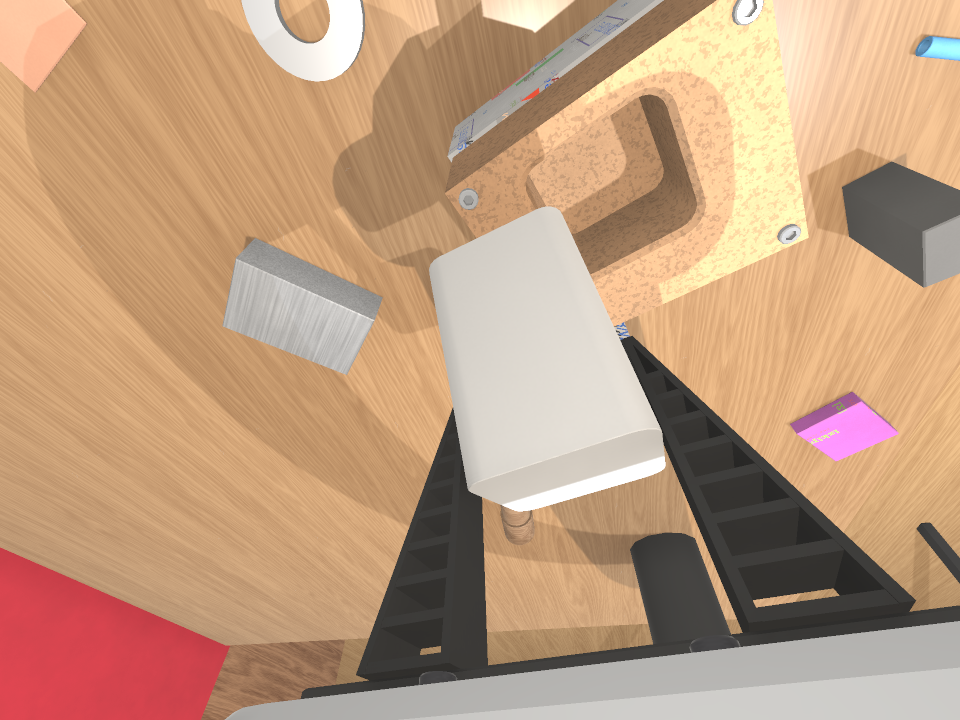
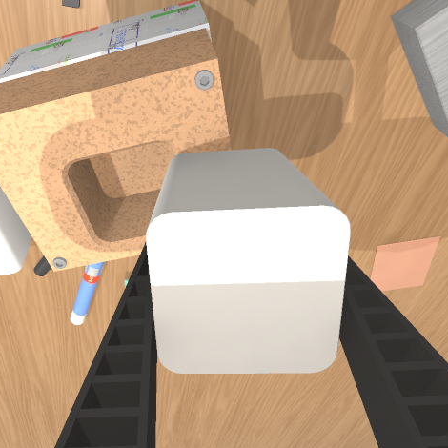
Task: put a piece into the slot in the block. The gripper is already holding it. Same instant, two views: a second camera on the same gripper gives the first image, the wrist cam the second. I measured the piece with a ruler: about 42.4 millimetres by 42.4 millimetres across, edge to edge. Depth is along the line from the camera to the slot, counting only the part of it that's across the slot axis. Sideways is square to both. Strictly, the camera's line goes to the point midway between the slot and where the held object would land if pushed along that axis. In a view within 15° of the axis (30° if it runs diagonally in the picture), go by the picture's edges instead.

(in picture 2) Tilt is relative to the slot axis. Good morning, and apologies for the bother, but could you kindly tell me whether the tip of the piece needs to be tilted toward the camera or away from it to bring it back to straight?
Toward

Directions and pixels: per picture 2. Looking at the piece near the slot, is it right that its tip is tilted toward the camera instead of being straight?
No

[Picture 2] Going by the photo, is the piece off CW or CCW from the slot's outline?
It's off 9° CW.

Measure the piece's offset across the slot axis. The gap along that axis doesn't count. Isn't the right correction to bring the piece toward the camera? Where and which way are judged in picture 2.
No

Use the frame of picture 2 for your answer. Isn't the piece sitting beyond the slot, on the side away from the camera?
No

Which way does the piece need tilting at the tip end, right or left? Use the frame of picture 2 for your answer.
Left

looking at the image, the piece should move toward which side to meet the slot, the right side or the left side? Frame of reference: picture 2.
the left side

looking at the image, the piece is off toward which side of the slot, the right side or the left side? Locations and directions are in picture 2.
the right side
